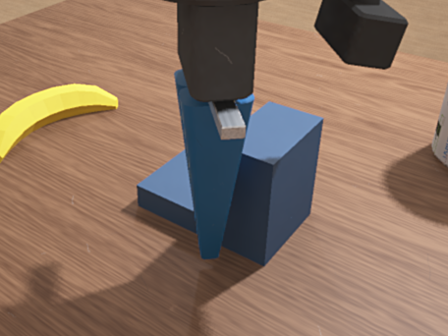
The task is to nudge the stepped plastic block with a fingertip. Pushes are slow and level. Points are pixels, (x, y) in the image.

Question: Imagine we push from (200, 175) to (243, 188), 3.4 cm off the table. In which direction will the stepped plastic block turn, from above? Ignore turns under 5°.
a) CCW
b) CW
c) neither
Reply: a
